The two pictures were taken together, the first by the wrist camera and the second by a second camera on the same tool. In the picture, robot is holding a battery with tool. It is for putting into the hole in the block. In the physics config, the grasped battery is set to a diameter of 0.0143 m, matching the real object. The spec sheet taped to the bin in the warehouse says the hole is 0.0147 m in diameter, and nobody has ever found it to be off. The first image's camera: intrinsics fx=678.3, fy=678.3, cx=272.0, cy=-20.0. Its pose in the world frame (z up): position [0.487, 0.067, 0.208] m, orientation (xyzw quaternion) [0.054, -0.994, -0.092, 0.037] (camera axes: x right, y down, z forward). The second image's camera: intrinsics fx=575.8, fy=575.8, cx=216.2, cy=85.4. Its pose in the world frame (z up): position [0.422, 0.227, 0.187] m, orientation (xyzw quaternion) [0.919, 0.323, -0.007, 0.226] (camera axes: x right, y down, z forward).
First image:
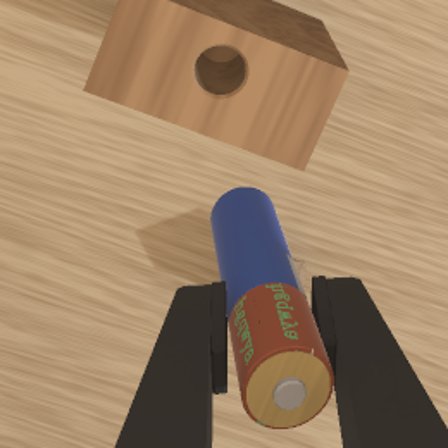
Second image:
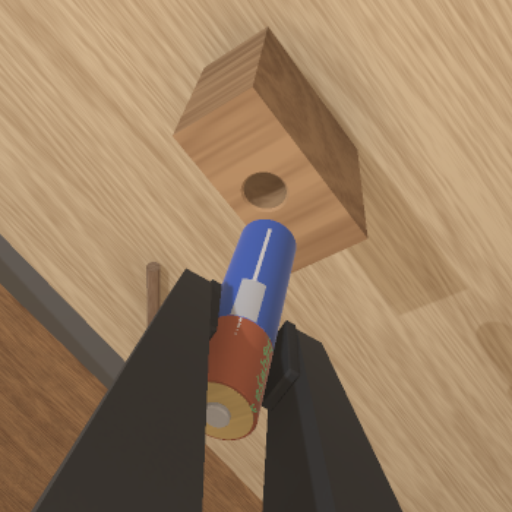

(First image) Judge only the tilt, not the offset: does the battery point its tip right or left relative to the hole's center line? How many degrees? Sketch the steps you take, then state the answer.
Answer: Tip at (242, 215)
50 mm back along its center line: (288, 390)
If it were straight, that would be at (249, 393)
The difference has a component of 39.8 px right
At about 6.71 px/mm, that's 39.8 / 6.71 = 5.9 mm
Its tail end leans asin(5.9 / 50) = 7° that way, so its tip points left
Answer: left, 7 degrees
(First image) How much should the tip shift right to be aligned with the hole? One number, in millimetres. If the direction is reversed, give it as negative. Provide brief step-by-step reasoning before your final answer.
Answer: Tip at (242, 215), hole at (220, 71)
Gap along the axis ≈ 47.3 mm
Pushed straight in, it lands at (239, 129)
Its miss has a component of 19.2 px right
Scale that way ≈ 3.5 px/mm
Offset = 19.2 / 3.5 = 5.5 mm
Answer: -5.5
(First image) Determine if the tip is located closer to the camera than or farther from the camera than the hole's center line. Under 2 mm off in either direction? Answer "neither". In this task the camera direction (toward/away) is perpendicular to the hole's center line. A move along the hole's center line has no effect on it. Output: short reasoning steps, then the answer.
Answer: The first image: tip at (242, 215), hole at (220, 71)
The second image: tip at (268, 242), hole at (264, 192)
Let g be the gap along the axis, d the offset away from the first image's camera, and s the offset to the right in the first image
s ≈ 5.5 mm
In the first image it looks 31.4 mm out along the axis: 0.32 g + 0.95 d - 0.04 s = 31.4
In the second image it looks 12.2 mm out along the axis: 0.57 g - 0.74 d - 0.35 s = 12.2
Solving: g = 47.3 mm, d = 17.3 mm
Answer: farther
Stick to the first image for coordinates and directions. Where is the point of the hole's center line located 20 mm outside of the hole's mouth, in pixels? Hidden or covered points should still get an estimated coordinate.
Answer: (219, 96)
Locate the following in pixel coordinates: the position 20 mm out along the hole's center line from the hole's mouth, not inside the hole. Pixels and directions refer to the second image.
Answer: (259, 229)
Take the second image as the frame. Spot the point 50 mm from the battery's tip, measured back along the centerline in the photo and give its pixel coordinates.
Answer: (217, 411)
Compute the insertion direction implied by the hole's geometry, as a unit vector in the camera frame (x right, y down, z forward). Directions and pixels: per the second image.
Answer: [0.16, -0.41, 0.90]
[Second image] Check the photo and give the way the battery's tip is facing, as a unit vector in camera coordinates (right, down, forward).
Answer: [0.26, -0.35, 0.90]
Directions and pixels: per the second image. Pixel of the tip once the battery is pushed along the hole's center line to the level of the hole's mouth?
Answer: (279, 147)
